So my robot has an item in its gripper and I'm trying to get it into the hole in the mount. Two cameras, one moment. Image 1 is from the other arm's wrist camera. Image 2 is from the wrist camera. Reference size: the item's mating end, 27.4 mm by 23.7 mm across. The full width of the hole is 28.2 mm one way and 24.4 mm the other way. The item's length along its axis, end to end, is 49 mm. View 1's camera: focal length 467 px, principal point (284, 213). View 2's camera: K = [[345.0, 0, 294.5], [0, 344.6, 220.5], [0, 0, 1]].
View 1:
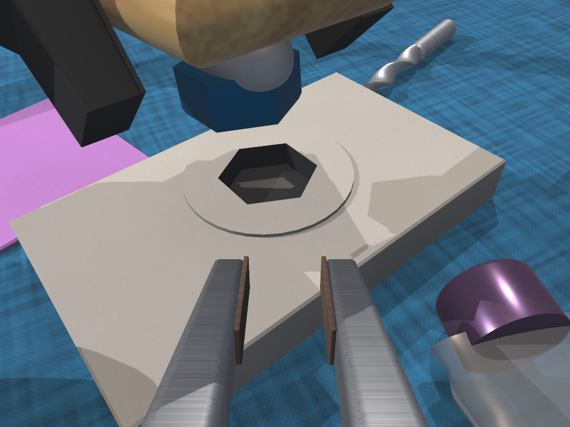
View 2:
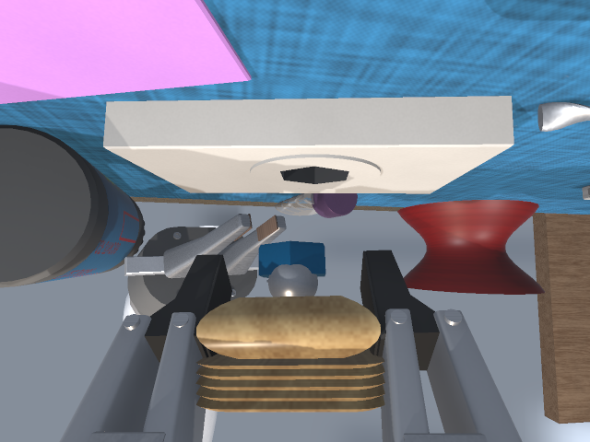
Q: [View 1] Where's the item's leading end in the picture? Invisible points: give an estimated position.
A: (243, 105)
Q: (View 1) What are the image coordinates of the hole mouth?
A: (268, 171)
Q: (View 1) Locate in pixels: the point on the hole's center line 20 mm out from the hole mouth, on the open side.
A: (263, 110)
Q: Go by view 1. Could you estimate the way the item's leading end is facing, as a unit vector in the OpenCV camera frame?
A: [0.08, 0.78, 0.62]
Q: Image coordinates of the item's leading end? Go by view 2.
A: (292, 246)
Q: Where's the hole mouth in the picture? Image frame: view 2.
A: (314, 176)
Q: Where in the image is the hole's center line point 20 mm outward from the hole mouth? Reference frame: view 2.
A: (314, 229)
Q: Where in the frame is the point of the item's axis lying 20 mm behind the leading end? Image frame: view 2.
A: (293, 301)
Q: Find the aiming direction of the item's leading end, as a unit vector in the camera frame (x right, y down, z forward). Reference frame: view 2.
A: [-0.02, -0.97, 0.22]
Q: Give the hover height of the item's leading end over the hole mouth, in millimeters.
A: 26.2
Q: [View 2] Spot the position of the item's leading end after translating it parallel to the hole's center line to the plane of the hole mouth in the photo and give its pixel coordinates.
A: (293, 178)
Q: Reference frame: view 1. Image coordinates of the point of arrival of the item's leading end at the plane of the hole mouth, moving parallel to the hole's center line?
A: (252, 190)
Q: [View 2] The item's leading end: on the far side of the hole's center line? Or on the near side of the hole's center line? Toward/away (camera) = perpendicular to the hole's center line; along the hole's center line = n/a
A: Far side
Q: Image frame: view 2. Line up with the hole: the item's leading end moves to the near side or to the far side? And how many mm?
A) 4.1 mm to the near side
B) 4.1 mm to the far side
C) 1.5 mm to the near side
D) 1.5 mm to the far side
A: A
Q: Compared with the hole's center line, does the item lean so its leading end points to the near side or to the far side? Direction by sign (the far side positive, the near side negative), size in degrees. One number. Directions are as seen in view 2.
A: 7
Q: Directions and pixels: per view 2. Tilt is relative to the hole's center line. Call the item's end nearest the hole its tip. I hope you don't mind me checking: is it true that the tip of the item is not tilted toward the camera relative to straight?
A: Yes
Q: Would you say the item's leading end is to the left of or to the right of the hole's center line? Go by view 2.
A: Left
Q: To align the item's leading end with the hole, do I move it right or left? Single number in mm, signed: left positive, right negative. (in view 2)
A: -7.8
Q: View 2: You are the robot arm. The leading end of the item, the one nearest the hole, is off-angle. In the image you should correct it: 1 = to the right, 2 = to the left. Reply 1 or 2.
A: 1
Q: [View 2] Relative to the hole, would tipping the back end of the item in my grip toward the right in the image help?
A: No
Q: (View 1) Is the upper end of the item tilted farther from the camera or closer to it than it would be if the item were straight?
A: farther
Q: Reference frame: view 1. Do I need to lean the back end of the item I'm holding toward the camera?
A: Yes.
